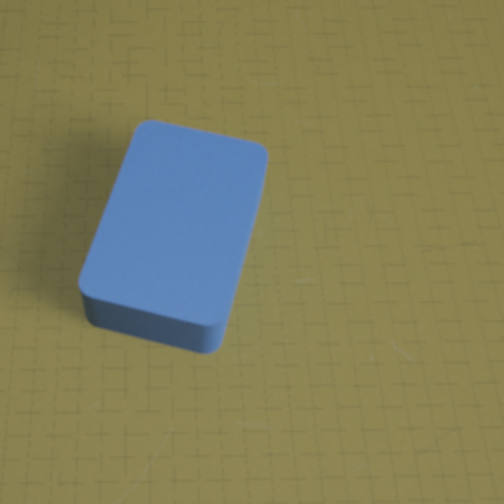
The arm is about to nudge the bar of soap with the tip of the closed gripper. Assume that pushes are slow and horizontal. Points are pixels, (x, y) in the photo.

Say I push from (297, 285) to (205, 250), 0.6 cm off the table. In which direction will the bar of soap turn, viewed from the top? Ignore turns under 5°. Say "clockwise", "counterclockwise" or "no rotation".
no rotation
